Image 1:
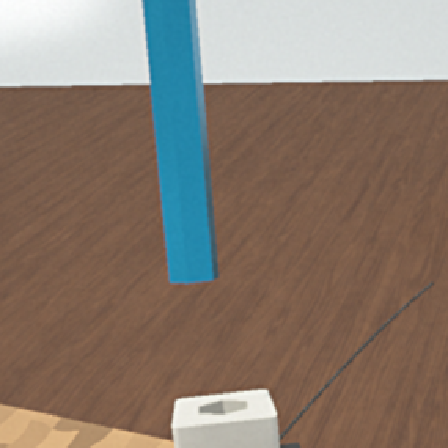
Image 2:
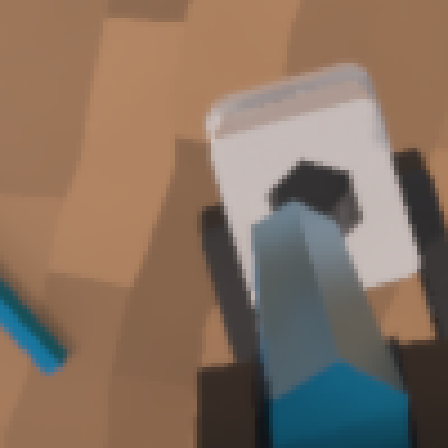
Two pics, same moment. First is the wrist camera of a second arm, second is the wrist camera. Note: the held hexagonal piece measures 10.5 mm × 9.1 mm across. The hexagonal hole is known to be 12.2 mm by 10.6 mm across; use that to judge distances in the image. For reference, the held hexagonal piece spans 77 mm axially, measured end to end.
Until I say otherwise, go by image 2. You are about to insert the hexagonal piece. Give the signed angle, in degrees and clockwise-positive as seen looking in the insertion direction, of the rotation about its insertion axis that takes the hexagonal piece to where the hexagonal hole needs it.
-14.7°
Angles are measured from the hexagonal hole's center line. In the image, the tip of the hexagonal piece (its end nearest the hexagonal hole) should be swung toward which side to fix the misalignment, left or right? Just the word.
right
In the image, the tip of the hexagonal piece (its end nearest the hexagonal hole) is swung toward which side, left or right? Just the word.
left
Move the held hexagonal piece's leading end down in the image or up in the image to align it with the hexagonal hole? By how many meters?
up, 0.0008 m
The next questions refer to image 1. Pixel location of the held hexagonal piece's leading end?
[194, 280]
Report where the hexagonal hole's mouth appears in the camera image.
[223, 407]
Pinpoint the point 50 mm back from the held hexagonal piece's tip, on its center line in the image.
[170, 17]
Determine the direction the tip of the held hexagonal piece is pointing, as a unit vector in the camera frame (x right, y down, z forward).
[0.08, 0.98, 0.20]
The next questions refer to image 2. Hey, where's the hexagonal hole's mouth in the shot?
[315, 207]
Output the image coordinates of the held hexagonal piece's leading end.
[294, 248]
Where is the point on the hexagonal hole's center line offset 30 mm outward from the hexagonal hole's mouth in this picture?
[321, 245]
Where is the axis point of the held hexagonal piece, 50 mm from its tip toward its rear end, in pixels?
[319, 349]
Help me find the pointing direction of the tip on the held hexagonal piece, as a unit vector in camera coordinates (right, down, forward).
[-0.08, -0.08, 0.99]
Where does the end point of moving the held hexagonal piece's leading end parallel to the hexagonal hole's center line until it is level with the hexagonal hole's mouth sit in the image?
[291, 214]
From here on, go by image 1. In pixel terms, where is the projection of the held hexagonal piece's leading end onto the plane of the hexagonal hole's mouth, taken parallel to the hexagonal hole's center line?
[209, 408]
